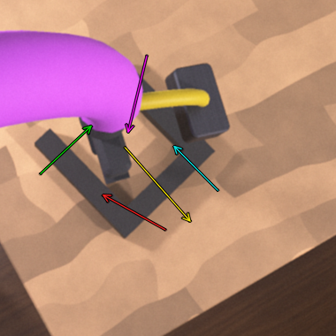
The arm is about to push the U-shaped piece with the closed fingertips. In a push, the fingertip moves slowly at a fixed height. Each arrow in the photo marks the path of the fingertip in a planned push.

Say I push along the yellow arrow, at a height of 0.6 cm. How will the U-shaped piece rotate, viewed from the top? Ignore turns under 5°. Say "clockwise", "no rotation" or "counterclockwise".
no rotation
